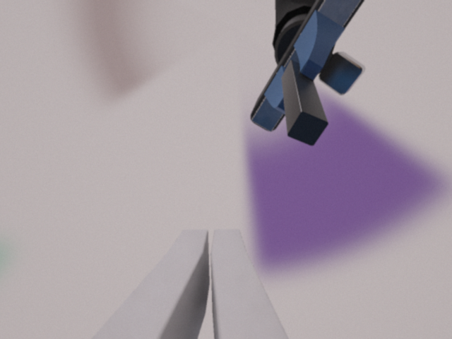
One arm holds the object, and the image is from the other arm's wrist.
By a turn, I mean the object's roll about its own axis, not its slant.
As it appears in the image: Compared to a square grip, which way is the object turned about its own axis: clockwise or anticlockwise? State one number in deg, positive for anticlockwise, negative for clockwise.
+5
